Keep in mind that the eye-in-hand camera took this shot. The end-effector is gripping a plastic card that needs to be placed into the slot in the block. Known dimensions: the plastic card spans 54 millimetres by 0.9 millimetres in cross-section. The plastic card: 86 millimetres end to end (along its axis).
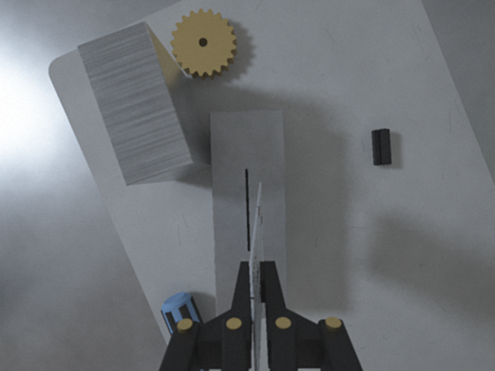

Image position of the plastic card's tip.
[261, 225]

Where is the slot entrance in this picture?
[247, 210]

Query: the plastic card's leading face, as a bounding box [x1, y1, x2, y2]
[259, 184, 263, 264]

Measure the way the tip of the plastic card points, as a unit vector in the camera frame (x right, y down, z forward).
[0.07, -0.28, 0.96]

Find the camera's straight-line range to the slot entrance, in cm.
20.1 cm

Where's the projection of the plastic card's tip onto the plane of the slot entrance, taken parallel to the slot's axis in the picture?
[261, 220]

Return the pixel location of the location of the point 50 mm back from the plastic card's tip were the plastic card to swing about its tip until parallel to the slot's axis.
[263, 246]

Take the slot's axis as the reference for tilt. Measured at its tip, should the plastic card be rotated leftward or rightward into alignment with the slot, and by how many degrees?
Leftward, 2°

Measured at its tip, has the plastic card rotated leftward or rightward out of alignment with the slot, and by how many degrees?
Rightward, 2°

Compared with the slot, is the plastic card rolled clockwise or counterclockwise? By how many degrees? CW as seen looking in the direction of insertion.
0°

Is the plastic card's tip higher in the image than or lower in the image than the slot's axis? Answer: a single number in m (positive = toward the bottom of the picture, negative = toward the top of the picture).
0.0065

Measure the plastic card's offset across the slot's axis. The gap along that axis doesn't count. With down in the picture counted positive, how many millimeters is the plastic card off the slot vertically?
6.5 mm

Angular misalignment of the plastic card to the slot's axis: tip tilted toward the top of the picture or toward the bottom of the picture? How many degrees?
up, 14°

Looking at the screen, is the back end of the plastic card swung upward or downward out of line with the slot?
downward

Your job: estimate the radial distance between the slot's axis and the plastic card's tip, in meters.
0.0111 m
